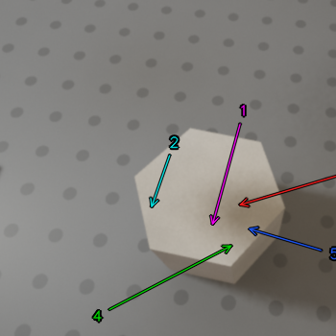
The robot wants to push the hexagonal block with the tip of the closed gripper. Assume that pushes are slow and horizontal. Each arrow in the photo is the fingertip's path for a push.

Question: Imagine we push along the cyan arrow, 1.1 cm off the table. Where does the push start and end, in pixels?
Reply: From [169, 155] to [151, 206]

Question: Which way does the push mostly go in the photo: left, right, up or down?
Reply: down

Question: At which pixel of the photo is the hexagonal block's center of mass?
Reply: [213, 208]

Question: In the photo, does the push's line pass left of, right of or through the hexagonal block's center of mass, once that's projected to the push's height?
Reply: Left of it

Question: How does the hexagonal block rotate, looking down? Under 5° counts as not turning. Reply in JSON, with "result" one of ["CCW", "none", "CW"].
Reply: {"result": "CCW"}
